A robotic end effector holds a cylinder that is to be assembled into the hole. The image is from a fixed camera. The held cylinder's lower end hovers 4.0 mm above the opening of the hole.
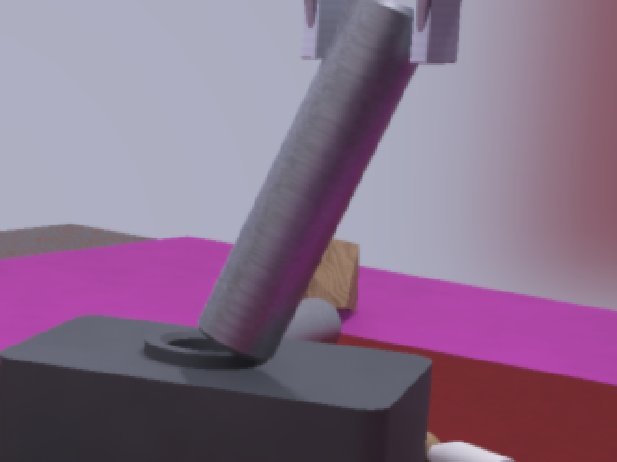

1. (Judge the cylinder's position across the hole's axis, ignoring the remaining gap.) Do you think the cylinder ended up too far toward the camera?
Yes
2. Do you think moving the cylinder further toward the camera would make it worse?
Yes
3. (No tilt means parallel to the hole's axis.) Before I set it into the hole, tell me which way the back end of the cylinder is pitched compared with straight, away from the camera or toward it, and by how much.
Toward the camera by 4°
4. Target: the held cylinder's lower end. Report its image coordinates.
(232, 344)
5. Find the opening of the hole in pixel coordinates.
(206, 341)
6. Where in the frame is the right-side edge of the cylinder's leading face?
(264, 358)
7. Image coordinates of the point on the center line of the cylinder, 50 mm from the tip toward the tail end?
(304, 197)
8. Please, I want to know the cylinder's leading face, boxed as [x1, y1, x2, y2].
[201, 327, 264, 361]
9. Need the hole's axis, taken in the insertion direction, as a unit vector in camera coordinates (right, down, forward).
[-0.02, 0.98, 0.18]
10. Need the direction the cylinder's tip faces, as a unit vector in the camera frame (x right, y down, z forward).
[-0.36, 0.89, 0.30]
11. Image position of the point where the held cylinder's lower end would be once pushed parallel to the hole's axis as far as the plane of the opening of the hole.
(232, 356)
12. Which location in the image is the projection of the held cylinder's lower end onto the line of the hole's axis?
(207, 328)
